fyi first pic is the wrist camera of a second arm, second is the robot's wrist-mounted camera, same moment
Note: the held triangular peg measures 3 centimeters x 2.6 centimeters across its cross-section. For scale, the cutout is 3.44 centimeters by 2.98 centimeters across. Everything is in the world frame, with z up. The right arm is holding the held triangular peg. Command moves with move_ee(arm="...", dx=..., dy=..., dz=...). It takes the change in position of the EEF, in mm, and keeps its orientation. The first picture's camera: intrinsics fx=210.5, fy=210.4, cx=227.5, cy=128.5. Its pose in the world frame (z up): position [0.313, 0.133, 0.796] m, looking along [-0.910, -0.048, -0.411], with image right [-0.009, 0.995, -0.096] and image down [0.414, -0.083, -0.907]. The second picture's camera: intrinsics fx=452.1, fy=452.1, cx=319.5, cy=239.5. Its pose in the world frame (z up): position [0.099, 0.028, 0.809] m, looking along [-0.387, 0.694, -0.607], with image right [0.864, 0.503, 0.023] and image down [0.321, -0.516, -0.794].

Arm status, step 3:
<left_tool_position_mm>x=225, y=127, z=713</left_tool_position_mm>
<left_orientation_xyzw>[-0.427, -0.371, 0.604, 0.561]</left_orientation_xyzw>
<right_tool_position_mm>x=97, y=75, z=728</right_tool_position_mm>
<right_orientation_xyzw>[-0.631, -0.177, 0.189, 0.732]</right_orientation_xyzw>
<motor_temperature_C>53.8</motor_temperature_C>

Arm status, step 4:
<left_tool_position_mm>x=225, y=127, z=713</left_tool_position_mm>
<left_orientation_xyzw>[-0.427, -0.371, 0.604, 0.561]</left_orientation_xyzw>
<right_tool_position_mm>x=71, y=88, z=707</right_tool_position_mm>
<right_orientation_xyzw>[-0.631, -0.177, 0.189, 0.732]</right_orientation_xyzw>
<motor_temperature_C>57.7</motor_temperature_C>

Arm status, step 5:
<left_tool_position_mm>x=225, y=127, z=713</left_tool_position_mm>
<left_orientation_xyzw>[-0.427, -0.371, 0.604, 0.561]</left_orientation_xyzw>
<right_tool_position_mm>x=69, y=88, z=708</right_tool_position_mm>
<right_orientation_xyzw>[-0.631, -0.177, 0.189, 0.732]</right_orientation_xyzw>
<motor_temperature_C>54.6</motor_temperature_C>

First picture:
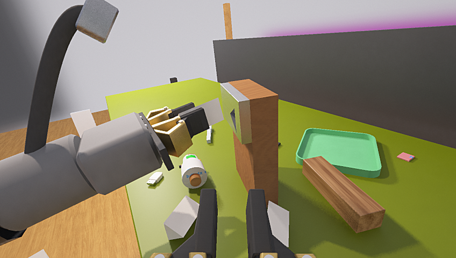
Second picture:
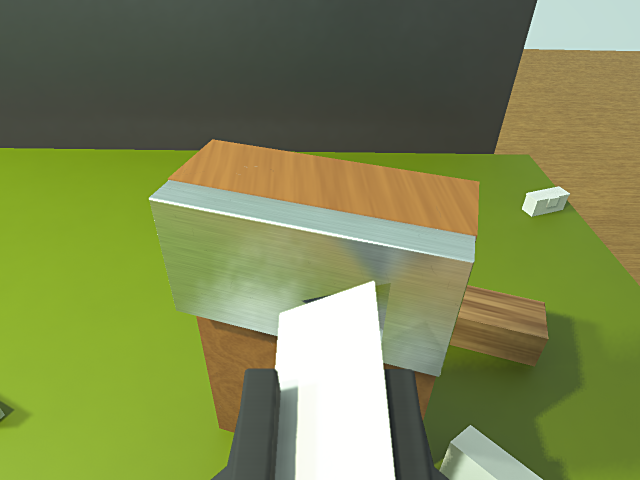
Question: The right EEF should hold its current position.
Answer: move_ee(arm="right", dx=0, dy=0, dz=0)
